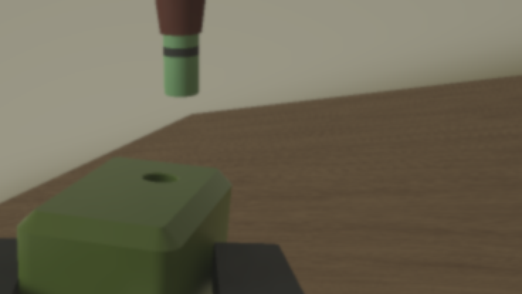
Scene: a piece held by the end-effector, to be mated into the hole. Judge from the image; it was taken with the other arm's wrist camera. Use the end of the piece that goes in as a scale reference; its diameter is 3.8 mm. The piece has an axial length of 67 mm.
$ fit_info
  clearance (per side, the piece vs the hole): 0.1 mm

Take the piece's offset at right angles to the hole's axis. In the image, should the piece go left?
Yes

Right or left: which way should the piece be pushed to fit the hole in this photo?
It should be pushed to the left.

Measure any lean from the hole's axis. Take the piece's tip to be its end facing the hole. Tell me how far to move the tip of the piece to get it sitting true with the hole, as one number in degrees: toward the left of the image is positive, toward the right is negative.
4°
